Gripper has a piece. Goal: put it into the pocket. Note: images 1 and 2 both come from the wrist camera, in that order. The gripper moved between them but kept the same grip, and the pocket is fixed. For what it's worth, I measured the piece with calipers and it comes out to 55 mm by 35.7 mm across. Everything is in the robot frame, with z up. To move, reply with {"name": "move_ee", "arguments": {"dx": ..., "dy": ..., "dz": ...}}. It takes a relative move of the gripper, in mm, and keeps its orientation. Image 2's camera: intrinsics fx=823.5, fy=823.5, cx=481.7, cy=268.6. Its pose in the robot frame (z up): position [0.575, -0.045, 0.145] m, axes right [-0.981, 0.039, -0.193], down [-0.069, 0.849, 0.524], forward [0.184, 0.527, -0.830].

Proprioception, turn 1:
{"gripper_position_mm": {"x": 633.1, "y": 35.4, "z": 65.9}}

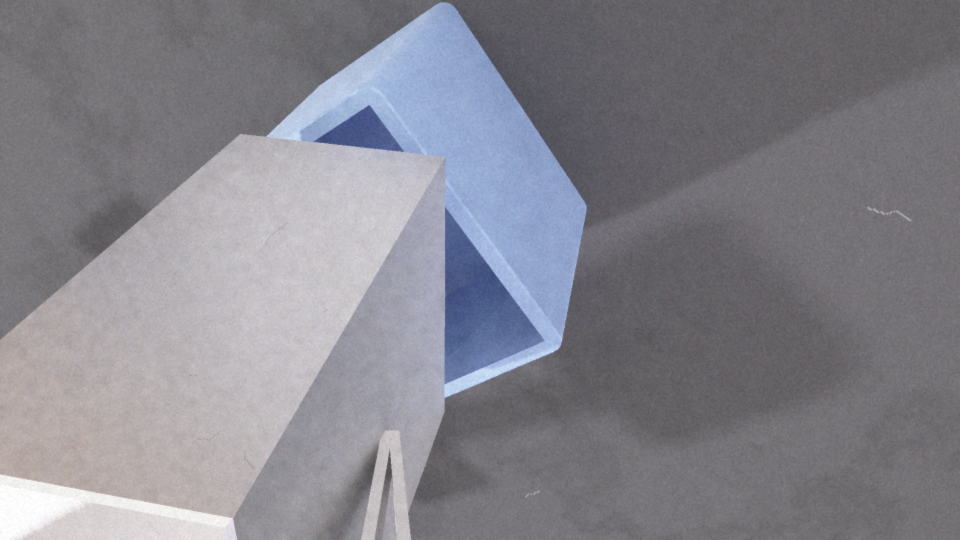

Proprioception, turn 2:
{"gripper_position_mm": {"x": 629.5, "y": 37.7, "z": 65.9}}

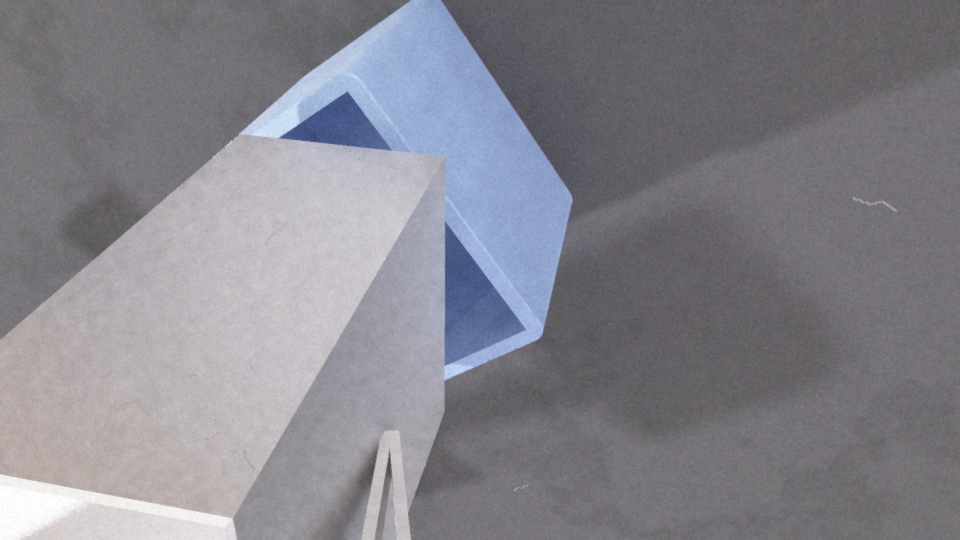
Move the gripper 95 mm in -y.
{"name": "move_ee", "arguments": {"dx": 0.0, "dy": -95.0, "dz": 0.0}}
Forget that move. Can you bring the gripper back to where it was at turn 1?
{"name": "move_ee", "arguments": {"dx": 3.6, "dy": -2.3, "dz": 0.0}}
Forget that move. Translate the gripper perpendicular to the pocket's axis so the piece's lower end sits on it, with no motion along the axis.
{"name": "move_ee", "arguments": {"dx": -0.4, "dy": 0.1, "dz": 0.0}}
